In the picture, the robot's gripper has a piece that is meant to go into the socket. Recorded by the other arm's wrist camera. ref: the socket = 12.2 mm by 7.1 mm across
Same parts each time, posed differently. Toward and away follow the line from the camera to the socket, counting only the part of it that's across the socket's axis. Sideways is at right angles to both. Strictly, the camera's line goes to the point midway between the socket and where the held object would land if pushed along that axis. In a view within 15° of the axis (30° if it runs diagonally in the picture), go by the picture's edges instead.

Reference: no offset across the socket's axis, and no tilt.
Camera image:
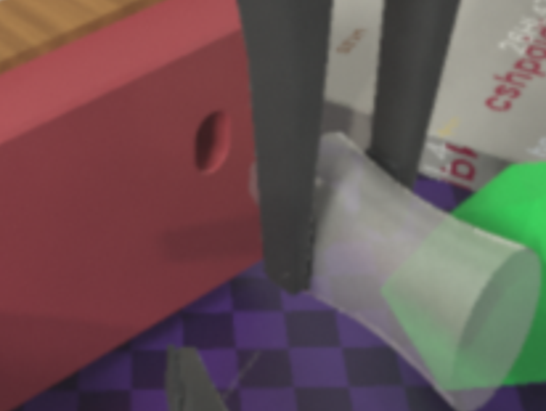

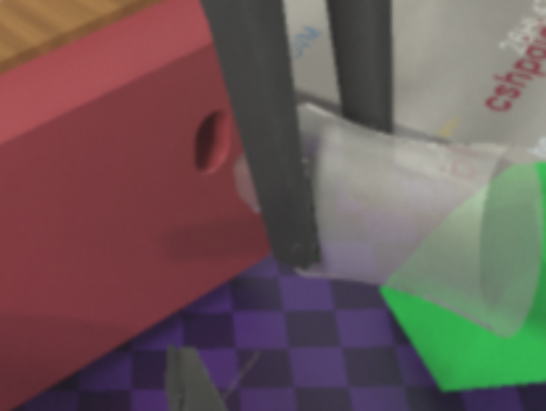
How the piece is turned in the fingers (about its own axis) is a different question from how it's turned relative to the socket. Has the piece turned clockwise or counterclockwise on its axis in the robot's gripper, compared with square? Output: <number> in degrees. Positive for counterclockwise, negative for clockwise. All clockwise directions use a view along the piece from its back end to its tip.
0
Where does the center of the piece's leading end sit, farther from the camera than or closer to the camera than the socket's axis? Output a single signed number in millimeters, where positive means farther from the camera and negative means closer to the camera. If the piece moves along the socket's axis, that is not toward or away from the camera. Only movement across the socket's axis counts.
1
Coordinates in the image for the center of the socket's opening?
(212, 142)
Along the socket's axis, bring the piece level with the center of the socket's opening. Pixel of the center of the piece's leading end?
(208, 152)
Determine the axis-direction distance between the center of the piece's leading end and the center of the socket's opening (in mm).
9

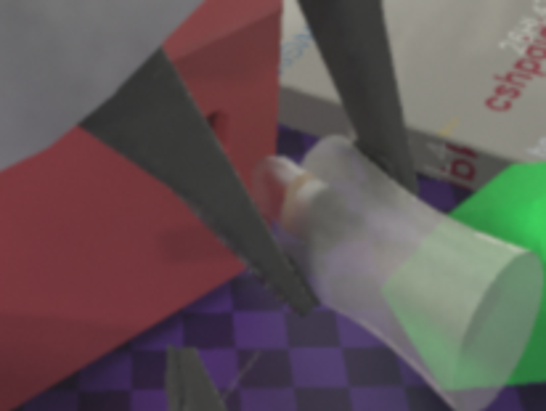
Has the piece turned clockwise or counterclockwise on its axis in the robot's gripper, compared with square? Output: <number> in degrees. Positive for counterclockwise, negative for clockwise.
-26
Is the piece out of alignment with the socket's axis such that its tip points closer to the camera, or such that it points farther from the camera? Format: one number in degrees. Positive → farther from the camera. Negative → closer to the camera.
0
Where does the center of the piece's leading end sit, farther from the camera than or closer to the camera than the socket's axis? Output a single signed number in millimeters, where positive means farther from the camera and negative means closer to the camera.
0
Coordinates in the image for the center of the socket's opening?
(212, 142)
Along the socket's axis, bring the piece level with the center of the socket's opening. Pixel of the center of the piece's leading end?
(212, 144)
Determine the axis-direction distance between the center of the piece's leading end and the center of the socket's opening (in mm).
12
